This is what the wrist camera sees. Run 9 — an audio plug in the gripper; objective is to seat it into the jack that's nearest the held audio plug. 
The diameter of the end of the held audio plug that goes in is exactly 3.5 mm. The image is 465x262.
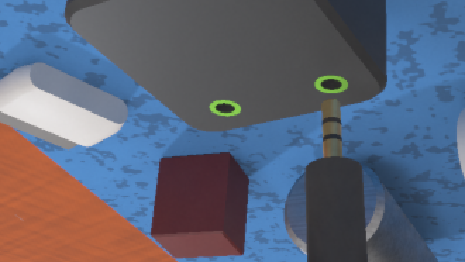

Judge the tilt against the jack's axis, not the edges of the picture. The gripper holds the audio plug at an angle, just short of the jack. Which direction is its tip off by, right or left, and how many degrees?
Left, 3 degrees

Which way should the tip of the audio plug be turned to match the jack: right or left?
Right

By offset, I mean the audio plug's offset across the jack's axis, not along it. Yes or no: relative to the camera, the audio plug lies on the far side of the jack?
No

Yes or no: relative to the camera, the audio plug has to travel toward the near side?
No

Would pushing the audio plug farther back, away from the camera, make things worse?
No
